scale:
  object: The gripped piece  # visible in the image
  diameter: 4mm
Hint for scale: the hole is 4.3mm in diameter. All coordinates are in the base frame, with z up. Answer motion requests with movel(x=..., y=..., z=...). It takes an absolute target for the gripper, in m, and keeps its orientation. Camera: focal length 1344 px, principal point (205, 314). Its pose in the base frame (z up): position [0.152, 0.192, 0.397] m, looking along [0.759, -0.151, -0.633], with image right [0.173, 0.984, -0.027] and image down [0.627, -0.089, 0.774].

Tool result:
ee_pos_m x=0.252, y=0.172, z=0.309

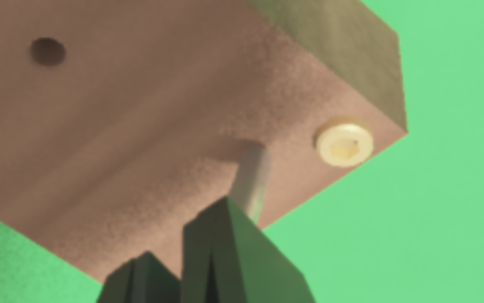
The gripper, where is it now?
x=0.252, y=0.172, z=0.309
